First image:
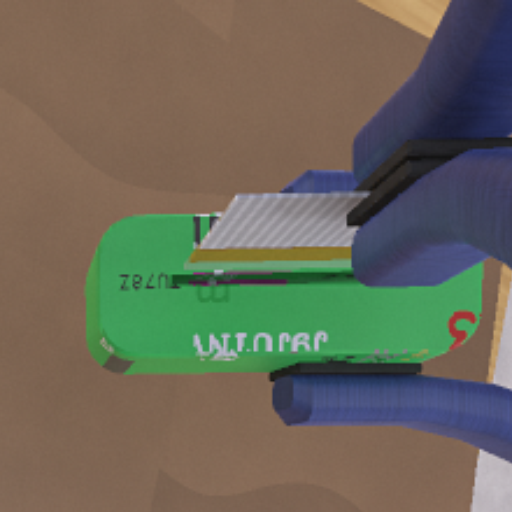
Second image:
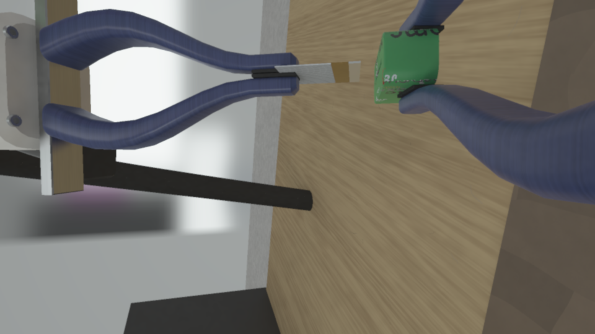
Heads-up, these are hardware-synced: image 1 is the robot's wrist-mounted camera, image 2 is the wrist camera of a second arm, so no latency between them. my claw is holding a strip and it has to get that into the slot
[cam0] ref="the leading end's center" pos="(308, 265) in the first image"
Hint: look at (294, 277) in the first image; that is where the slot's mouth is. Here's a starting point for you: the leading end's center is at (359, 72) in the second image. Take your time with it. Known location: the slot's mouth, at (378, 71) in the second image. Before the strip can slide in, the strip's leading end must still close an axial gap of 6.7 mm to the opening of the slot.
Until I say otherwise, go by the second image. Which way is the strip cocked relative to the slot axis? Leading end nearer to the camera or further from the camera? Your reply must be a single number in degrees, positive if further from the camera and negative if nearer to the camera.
0
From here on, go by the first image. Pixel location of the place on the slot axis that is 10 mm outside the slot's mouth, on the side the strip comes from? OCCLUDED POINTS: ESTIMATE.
(316, 258)
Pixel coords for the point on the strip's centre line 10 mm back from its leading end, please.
(333, 244)
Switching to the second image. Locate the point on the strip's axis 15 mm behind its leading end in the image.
(320, 74)
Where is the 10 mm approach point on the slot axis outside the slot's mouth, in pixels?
(351, 73)
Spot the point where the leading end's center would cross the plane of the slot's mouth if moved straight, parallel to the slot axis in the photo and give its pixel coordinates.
(378, 71)
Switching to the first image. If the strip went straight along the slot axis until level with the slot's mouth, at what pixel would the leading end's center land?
(294, 277)
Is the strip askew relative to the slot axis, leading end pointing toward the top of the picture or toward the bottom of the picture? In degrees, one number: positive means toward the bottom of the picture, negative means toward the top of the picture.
0
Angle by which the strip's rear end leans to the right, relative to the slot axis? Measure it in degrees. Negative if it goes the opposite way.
0
